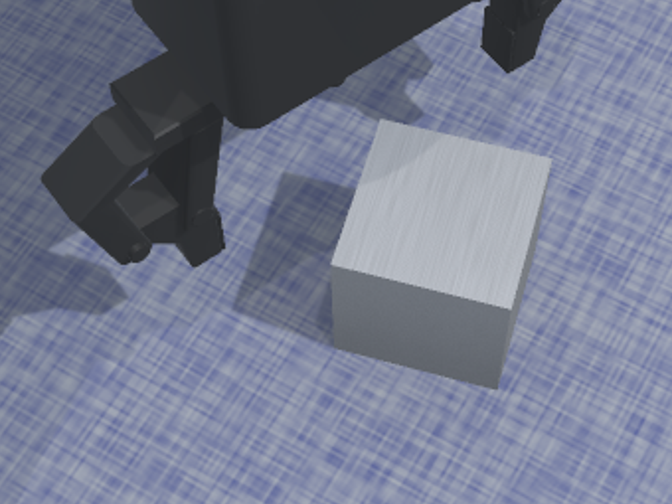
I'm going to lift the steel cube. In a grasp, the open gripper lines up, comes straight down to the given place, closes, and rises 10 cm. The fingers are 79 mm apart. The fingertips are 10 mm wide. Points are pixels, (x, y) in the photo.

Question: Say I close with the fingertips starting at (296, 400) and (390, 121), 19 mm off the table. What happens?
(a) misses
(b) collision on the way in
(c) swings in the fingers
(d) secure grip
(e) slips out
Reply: d
